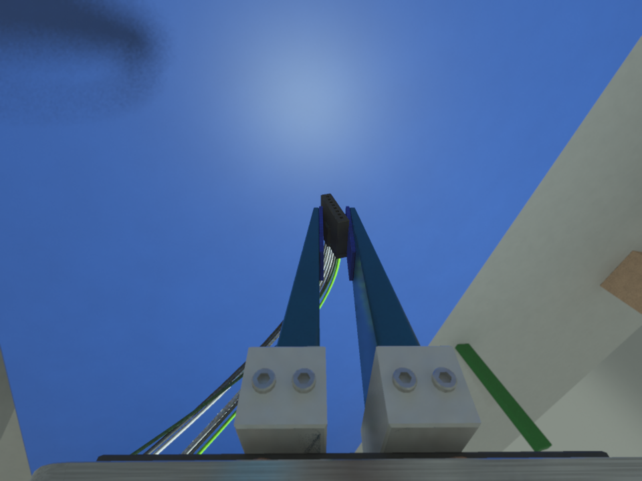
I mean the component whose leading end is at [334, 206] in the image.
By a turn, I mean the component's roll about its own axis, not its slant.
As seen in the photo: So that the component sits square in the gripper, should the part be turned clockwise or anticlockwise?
clockwise
